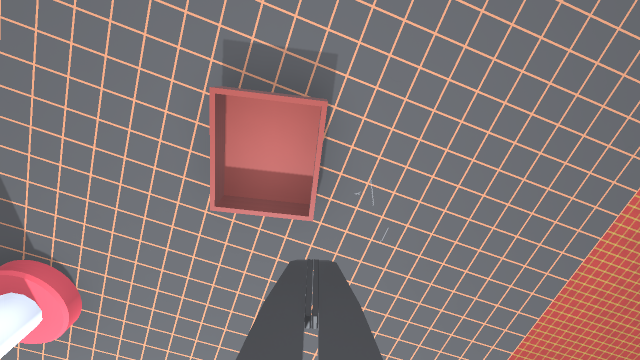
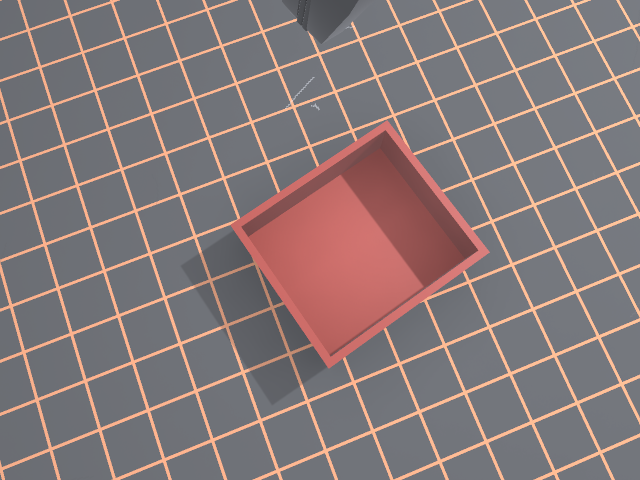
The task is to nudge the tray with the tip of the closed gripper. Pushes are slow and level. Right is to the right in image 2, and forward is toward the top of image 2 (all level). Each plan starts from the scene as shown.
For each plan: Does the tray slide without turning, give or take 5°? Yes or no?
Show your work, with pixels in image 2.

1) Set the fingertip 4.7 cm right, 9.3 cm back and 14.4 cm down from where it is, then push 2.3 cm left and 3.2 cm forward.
Center of mass: (356, 245)
Path: (408, 360) to (362, 296)
Looking along the push, its line passes 1.4 cm left of the center of mass.
Pushing on the left turns it clockwise.
Answer: No

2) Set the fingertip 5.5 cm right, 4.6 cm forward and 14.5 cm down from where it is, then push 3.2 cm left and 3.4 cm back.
Center of mass: (356, 245)
Path: (414, 103) to (357, 160)
Looking along the push, its line passes 3.2 cm right of the center of mass.
Pushing on the right turns it counterclockwise.
Answer: No

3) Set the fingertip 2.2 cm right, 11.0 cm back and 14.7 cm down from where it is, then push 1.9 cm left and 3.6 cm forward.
Center of mass: (356, 245)
Path: (359, 393) to (321, 322)
Looking along the push, its line passes 3.6 cm left of the center of mass.
Pushing on the left turns it clockwise.
Answer: No

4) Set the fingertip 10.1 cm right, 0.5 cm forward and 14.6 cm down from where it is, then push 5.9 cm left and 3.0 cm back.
Center of mass: (356, 245)
Path: (501, 174) to (394, 227)
Looking along the push, its line passes 0.1 cm left of the center of mass.
That leaves almost no lever to turn it.
Answer: Yes

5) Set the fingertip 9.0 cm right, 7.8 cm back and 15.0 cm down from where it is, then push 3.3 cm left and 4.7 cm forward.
Center of mass: (356, 245)
Path: (488, 330) to (421, 241)
Looking along the push, its line passes 3.0 cm right of the center of mass.
Pushing on the right turns it counterclockwise.
Answer: No

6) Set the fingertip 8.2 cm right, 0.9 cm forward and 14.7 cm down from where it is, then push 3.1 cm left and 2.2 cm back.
Center of mass: (356, 245)
Path: (465, 169) to (410, 207)
The line of the push goes through the center of mass.
That leaves almost no lever to turn it.
Answer: Yes
